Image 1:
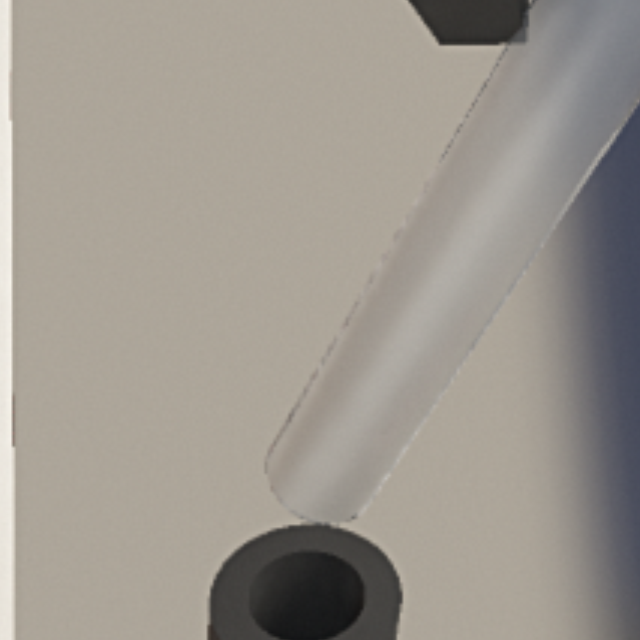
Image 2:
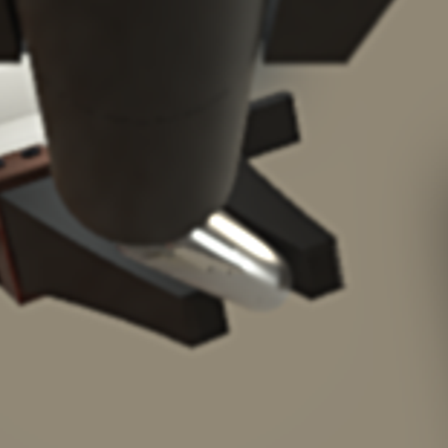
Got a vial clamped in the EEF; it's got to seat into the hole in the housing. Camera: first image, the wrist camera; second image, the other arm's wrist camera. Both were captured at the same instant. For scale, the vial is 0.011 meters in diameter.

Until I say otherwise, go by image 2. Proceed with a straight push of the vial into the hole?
Not yet. Swing the vial's tail end 17° left and 9° to the near side, pivoting on its tip. Then slide it straight in.
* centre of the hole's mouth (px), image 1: [307, 595]
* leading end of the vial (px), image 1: [316, 481]
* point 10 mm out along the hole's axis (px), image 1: [313, 526]
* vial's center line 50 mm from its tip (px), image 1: [568, 79]
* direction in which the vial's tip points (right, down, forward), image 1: [-0.50, 0.73, 0.47]
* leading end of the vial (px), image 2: [143, 212]
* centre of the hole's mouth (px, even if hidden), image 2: [143, 159]
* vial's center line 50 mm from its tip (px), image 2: [238, 267]
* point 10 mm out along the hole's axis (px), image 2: [143, 193]
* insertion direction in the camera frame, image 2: [0.00, -0.32, -0.95]
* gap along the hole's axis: 16 mm
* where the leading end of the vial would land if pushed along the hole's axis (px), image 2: [142, 160]
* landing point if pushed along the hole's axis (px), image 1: [306, 595]
